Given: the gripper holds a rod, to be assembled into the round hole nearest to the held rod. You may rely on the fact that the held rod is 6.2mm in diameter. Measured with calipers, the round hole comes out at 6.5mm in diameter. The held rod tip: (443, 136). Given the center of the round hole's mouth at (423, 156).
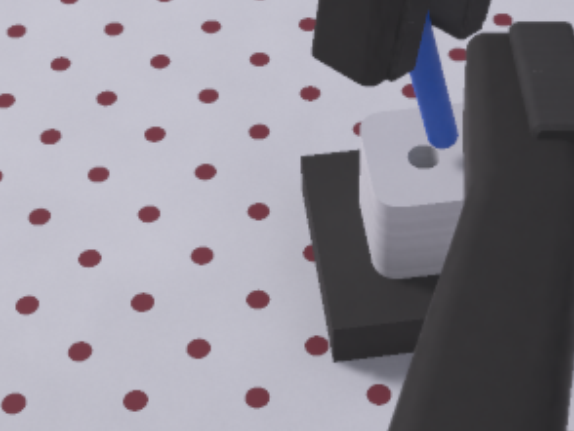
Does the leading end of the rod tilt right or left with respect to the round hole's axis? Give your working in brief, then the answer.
Leading end at (443, 136)
30 mm back along its center line: (421, 53)
If it were straight, that would be at (449, 25)
The difference has a component of 27.0 px left
At about 5.43 px/mm, that's 27.0 / 5.43 = 5.0 mm
Its rear end leans asin(5.0 / 30) = 10° that way, so its leading end points right
So: Right

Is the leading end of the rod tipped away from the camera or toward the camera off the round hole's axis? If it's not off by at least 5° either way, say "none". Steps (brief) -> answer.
Leading end at (443, 136)
30 mm back along its center line: (421, 53)
If it were straight, that would be at (449, 25)
The difference has a component of 24.6 px toward the camera
At about 3.71 px/mm, that's 24.6 / 3.71 = 6.6 mm
Its rear end leans asin(6.6 / 30) = 13° that way, so its leading end points away from the camera
So: Away
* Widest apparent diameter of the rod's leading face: 31 px
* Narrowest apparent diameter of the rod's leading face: 26 px
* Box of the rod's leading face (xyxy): [427, 123, 458, 149]
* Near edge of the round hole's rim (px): (423, 169)
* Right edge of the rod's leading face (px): (458, 135)
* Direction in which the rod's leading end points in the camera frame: [0.20, 0.57, 0.80]
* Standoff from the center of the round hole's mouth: 5.1 mm
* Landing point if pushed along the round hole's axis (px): (442, 153)
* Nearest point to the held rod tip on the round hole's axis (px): (424, 139)
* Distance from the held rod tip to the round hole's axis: 3.8 mm
